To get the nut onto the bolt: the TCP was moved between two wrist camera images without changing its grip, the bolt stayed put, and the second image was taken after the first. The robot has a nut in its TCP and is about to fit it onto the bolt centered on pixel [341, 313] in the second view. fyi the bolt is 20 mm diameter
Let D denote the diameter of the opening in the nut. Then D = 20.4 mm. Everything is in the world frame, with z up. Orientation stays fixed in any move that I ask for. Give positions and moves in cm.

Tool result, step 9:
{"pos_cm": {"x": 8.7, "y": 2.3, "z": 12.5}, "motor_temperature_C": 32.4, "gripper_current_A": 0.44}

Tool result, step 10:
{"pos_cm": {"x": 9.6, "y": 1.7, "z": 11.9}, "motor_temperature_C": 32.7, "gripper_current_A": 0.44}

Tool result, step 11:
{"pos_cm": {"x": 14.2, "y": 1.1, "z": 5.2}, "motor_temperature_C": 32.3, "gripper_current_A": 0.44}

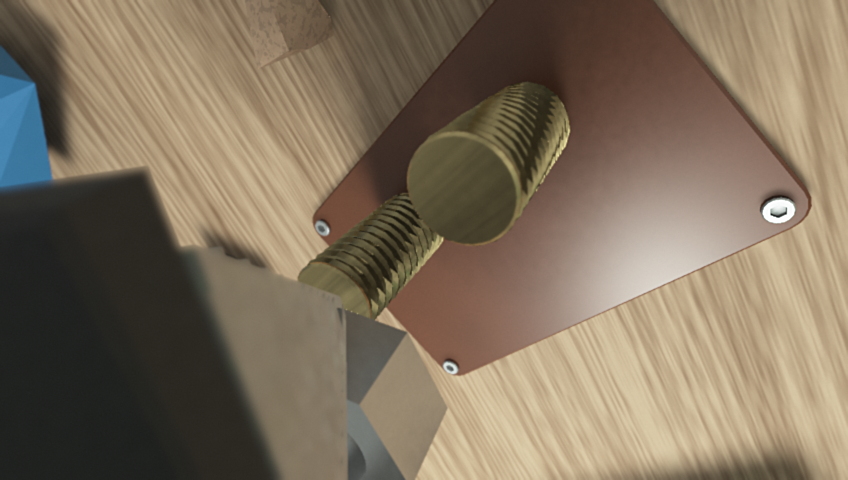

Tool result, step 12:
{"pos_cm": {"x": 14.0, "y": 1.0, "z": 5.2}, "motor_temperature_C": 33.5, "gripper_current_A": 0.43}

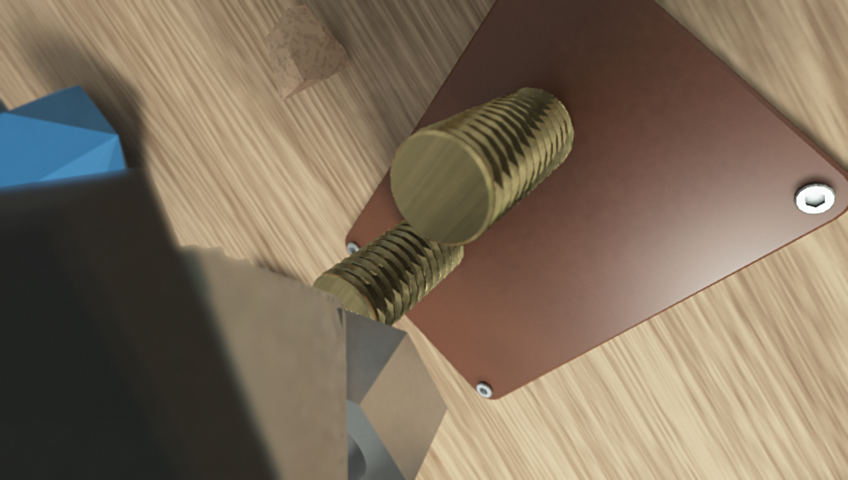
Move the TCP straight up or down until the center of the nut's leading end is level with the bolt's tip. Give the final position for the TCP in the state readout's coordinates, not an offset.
{"x": 14.0, "y": 1.0, "z": 4.5}
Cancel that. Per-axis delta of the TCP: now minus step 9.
{"x": 5.3, "y": -1.3, "z": -7.3}
